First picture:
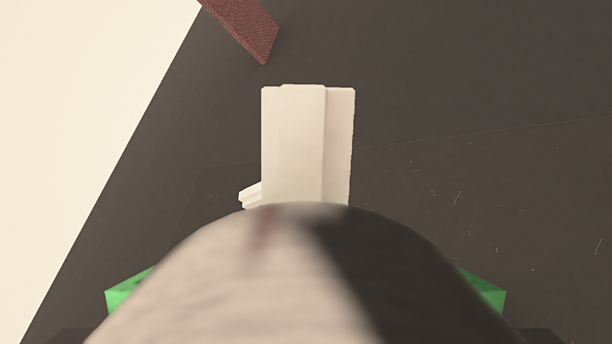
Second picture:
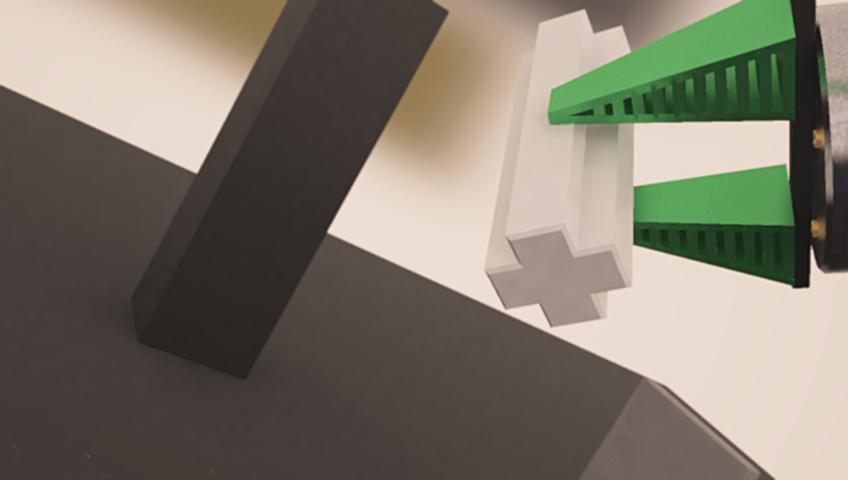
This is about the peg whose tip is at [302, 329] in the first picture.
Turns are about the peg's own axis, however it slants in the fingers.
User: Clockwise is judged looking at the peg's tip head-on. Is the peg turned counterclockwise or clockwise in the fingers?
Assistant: Counterclockwise

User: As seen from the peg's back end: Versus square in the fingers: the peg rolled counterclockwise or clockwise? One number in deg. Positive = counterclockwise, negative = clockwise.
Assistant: -10

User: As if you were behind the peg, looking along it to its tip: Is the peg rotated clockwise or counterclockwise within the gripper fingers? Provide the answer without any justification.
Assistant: Clockwise
